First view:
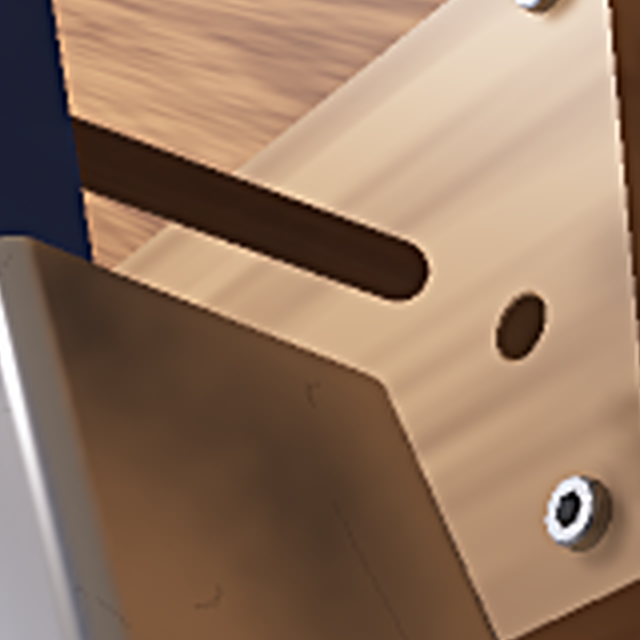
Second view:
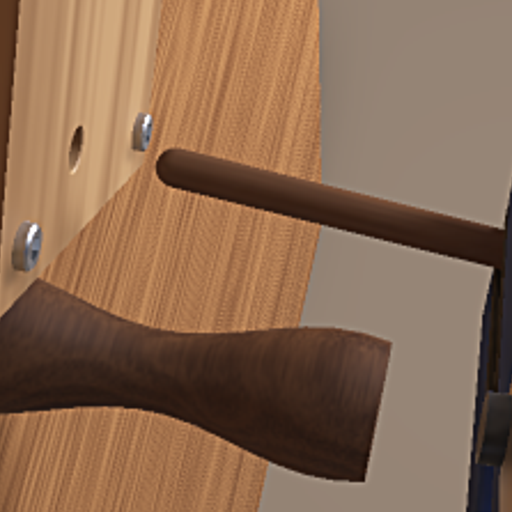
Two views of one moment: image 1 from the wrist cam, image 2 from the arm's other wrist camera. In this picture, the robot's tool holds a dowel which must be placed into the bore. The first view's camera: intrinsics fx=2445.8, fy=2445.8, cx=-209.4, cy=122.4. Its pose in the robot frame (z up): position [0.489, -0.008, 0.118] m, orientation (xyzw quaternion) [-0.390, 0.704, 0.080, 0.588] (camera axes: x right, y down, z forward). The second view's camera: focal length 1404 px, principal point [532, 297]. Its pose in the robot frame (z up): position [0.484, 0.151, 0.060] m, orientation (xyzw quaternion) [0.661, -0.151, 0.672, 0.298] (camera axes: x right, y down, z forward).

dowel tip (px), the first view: [421, 279]
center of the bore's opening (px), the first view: [520, 326]
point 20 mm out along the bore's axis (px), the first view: [263, 223]
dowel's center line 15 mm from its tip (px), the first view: [229, 208]
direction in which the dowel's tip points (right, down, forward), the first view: [0.88, 0.31, 0.35]
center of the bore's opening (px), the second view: [76, 149]
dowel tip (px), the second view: [156, 163]
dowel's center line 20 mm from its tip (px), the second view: [352, 211]
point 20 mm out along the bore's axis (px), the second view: [276, 189]
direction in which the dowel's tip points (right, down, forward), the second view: [-0.97, -0.24, -0.04]
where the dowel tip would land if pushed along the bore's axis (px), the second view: [78, 147]
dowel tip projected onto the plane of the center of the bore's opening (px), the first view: [519, 318]

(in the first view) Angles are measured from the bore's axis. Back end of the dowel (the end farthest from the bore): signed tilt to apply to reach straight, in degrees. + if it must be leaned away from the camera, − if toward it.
3.5°

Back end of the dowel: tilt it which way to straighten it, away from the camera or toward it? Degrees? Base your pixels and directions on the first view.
Away from the camera, 3.5°

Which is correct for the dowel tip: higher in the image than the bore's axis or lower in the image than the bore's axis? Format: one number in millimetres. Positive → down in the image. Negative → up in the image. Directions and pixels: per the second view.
0

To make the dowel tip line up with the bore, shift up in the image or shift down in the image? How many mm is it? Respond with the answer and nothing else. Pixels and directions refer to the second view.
0 mm
